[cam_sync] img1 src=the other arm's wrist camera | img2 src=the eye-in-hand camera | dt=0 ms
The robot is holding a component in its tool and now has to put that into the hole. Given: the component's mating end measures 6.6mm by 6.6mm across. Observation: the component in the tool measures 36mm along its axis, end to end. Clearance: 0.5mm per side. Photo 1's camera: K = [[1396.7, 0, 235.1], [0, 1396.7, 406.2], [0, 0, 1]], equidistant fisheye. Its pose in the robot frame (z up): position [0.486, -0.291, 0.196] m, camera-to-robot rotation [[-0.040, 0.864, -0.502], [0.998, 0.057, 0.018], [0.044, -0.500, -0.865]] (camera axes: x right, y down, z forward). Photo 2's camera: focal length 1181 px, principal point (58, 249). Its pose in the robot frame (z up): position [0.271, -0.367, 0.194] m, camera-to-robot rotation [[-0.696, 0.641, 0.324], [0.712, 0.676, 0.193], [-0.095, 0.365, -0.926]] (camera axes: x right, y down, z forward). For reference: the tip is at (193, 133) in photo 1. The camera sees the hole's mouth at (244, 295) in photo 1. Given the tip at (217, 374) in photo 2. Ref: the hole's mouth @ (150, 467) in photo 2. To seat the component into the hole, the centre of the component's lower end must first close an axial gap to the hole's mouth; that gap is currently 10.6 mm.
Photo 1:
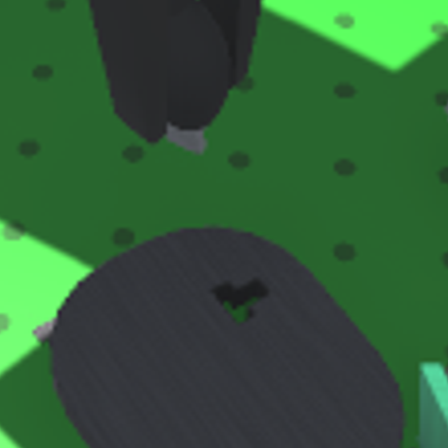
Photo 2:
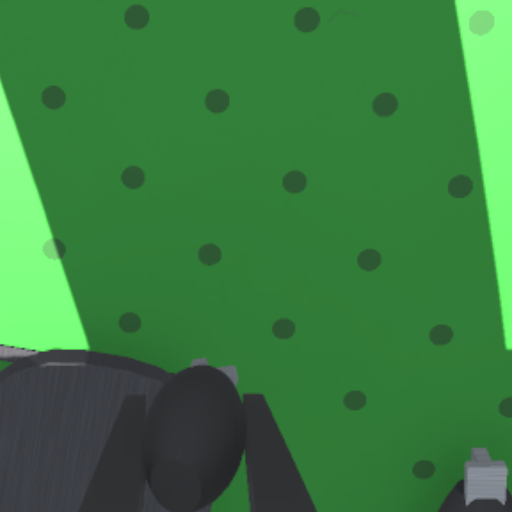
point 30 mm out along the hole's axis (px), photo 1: (254, 180)
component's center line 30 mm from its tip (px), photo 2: (183, 465)
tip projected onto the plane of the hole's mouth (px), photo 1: (192, 173)
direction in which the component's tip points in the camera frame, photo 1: [0.11, 0.39, 0.91]
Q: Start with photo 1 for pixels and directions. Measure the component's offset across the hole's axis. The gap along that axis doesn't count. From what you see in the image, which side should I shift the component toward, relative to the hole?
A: The right
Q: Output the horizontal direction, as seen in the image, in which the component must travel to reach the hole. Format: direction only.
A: right
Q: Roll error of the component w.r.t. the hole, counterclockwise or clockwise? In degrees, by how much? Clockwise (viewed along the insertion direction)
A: counterclockwise, 24°
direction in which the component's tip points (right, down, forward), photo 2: [0.28, -0.34, 0.90]
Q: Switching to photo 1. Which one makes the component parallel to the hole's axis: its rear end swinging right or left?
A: right
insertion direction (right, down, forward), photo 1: [-0.04, 0.50, 0.86]
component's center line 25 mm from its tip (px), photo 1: (172, 43)
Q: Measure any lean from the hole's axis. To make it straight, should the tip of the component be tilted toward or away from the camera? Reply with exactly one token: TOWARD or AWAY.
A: TOWARD
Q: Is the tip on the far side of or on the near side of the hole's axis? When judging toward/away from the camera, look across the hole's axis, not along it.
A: far side
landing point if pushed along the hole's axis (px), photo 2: (215, 345)
